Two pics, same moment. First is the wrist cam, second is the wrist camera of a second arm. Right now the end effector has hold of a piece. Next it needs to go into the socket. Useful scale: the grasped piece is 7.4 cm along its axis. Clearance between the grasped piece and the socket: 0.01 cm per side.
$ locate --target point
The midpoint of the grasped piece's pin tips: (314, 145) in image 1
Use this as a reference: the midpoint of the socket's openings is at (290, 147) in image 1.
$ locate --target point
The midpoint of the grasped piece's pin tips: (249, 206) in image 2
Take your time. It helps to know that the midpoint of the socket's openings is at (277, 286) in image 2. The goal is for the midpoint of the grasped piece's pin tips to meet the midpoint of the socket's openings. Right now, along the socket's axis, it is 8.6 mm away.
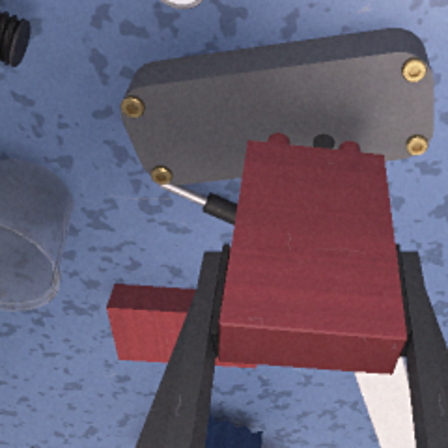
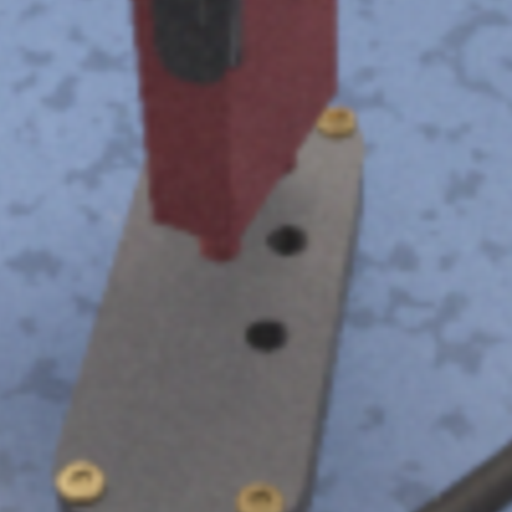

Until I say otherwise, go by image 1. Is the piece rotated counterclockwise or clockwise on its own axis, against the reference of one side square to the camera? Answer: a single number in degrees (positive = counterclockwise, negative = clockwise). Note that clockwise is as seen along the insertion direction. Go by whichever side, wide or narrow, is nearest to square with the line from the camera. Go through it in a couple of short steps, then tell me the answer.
Across its tip, its midline runs from (267, 140) to (359, 150)
Square to the camera, that would run from (267, 144) to (360, 146)
So it's rolled about 6° clockwise
Answer: -6
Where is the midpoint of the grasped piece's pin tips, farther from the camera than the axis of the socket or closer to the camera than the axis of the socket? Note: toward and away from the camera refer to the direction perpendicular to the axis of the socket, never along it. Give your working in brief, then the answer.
Image 1: tip at (314, 145), socket at (290, 147)
Image 2: tip at (249, 206), socket at (277, 286)
Let g be the gap along the axis, d the offset away from image 1's camera, and s the offset to the right in image 1
s ≈ 7.1 mm
In image 1 it looks -1.1 mm out along the axis: 0.58 g + 0.82 d - 0.03 s = -1.1
In image 2 it looks 12.6 mm out along the axis: 0.7 g - 0.26 d + 0.67 s = 12.6
Solving: g = 8.6 mm, d = -7.1 mm
Answer: Closer
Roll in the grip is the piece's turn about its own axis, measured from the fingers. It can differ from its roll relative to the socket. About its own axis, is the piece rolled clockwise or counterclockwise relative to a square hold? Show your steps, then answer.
Across its tip, its midline runs from (267, 140) to (359, 150)
Square in the fingers, that would run from (267, 144) to (360, 145)
So it's rolled about 7° clockwise
Answer: Clockwise
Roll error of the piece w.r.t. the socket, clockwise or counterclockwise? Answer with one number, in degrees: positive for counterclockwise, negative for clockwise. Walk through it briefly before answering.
Across its tip, its midline runs from (267, 140) to (359, 150)
Matched to the socket, that would run from (268, 150) to (360, 139)
So it's rolled about 16° clockwise
Answer: -16
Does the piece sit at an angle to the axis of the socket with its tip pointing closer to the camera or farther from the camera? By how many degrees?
0°
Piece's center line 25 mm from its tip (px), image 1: (313, 199)
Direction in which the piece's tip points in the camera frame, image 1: [0.01, -0.70, 0.71]
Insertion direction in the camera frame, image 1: [0.01, -0.70, 0.71]
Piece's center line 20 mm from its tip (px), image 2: (246, 107)
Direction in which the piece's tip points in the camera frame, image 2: [0.01, 0.62, 0.79]
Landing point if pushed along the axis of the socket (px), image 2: (251, 246)
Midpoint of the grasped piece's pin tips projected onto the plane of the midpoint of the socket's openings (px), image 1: (314, 128)
